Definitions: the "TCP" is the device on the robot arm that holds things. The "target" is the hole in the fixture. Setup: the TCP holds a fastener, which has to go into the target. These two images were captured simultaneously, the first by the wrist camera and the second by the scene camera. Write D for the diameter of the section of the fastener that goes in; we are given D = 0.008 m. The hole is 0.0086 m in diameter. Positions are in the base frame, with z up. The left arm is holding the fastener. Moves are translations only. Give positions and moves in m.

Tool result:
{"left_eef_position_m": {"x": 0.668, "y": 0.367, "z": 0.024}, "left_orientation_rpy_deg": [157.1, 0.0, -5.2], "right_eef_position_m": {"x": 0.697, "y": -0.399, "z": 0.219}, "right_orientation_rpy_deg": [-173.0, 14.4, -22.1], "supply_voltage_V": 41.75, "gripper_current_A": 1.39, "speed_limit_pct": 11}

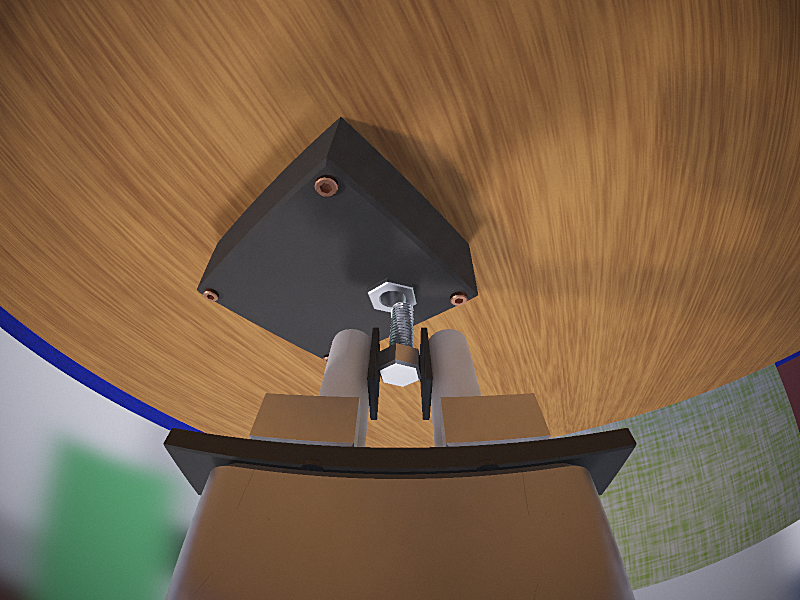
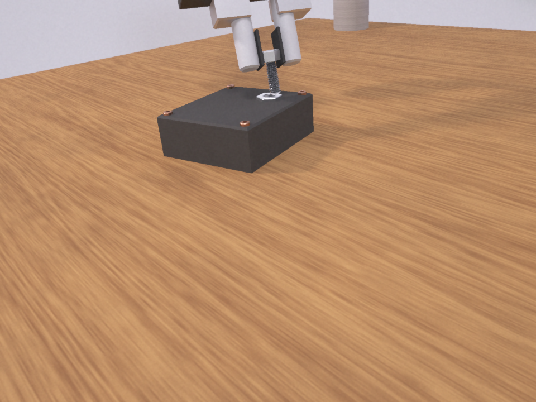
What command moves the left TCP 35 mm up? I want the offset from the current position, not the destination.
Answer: {"x": 0.000, "y": 0.000, "z": 0.035}

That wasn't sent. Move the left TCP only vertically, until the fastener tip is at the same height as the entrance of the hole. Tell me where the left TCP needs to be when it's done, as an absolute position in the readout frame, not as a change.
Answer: {"x": 0.668, "y": 0.367, "z": 0.022}
